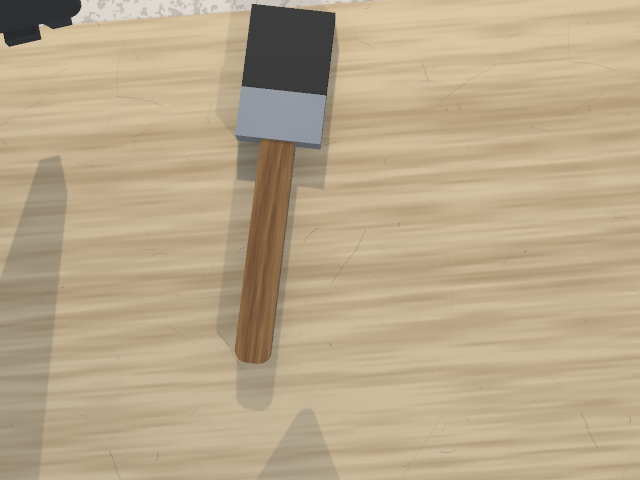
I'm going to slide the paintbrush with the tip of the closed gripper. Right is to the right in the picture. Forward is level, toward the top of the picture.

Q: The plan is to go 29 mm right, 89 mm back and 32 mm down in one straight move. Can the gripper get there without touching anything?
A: Yes
